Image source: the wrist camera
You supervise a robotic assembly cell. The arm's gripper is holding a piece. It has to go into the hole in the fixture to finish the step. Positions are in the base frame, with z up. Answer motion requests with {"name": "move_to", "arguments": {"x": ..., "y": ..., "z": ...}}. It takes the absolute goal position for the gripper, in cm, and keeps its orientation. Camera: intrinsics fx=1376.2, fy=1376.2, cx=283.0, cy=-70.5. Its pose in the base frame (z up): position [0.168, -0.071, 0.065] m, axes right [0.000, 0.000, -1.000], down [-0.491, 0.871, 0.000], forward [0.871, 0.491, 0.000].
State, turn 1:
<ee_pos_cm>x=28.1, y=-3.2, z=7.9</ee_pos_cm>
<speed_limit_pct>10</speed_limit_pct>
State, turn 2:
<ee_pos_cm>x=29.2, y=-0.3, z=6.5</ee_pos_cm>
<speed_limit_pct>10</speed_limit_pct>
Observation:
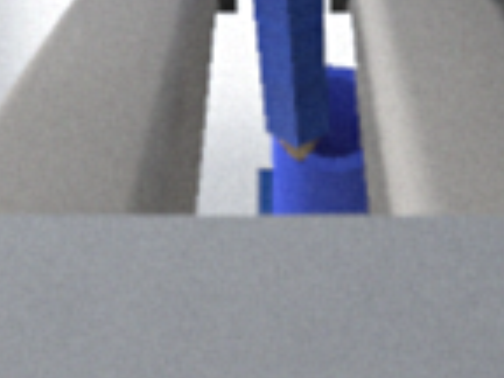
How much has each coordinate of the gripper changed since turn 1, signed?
x=1.1, y=2.9, z=-1.4
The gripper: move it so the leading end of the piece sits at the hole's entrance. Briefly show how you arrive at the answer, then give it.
Now at x=29.2, y=-0.3, z=6.5
Move by x=0.7, y=-0.2, z=-0.4
x: 29.2 + 0.7 = 29.9
y: -0.3 - 0.2 = -0.5
z: 6.5 - 0.4 = 6.1
Answer: {"name": "move_to", "arguments": {"x": 29.9, "y": -0.5, "z": 6.1}}
